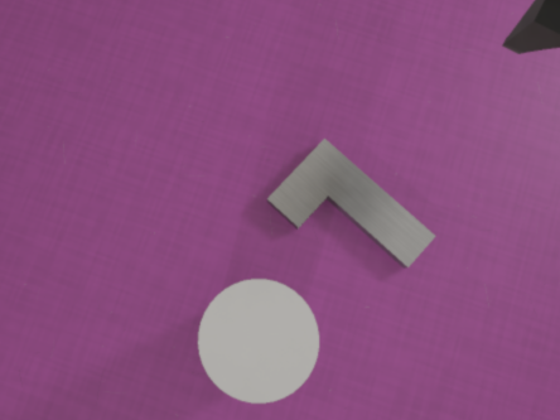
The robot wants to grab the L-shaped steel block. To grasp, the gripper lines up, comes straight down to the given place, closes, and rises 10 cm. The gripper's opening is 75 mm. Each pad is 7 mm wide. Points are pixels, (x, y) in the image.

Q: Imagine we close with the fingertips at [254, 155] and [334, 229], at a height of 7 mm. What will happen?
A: It's held firmly, and lifts cleanly.
